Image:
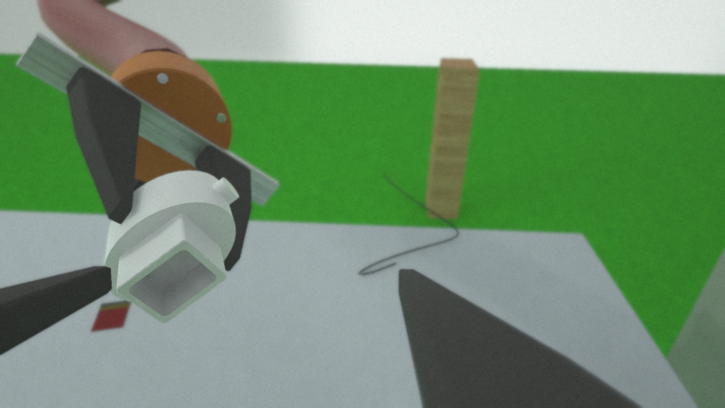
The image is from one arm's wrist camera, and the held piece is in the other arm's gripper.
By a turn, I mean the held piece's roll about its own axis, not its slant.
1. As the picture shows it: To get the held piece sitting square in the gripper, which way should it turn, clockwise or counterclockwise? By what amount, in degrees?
Counterclockwise, 17°
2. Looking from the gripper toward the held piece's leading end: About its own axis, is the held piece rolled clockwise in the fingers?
No
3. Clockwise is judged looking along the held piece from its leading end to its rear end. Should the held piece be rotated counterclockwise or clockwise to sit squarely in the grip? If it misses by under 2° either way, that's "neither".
Counterclockwise
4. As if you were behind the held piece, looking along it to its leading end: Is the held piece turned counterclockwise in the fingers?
Yes
